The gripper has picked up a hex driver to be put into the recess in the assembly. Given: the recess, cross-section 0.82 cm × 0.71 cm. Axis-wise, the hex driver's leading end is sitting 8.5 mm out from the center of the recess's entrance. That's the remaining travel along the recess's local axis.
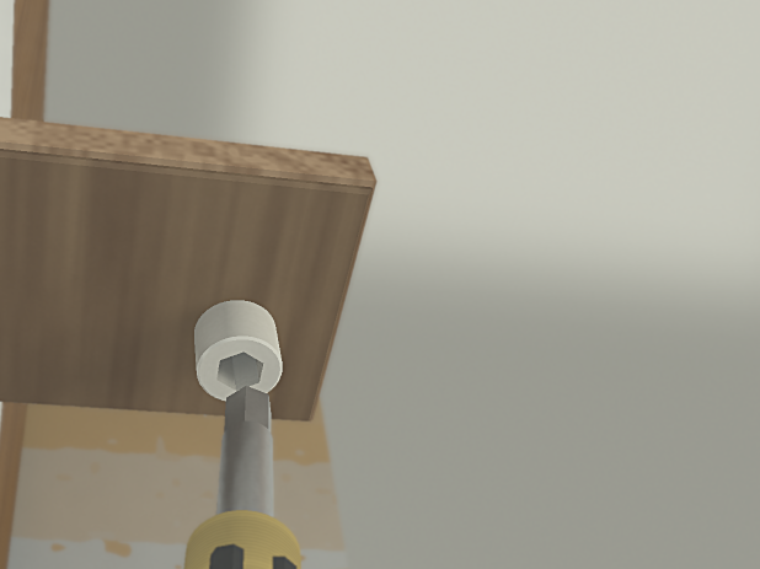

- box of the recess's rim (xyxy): [216, 352, 263, 389]

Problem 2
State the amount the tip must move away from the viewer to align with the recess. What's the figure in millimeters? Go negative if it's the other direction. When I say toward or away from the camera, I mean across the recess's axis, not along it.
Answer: 0

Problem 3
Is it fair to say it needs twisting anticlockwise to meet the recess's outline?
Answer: No

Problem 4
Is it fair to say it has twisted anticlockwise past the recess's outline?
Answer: Yes
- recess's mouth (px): [239, 371]

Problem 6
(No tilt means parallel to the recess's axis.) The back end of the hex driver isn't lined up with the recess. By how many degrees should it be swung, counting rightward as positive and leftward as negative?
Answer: +5°

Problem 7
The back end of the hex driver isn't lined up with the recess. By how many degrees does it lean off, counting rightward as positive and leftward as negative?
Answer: -5°
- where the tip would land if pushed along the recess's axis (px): [244, 369]

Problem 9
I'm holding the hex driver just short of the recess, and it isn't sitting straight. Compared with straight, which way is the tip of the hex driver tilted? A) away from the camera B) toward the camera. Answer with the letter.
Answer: A

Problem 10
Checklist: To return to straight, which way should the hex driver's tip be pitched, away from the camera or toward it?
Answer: The tip should be pitched 9° toward the camera.
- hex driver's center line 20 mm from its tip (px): [245, 484]
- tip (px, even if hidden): [248, 404]
